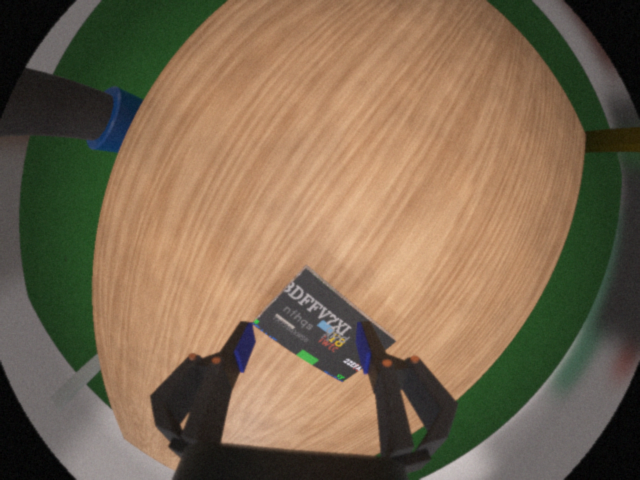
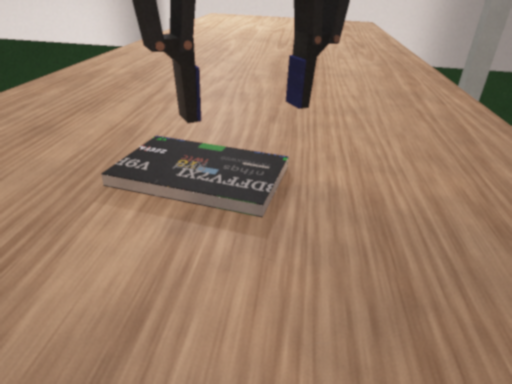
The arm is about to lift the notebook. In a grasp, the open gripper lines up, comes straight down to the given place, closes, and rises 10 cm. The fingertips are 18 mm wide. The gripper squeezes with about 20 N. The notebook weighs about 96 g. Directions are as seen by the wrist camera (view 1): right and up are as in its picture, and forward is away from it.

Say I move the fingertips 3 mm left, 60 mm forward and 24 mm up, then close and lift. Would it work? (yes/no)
no

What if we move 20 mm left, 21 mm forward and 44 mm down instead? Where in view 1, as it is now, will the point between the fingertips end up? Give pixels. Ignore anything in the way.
(283, 367)

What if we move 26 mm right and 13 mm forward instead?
(341, 326)

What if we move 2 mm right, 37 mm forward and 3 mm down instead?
(310, 318)

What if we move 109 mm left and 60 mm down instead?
(185, 379)
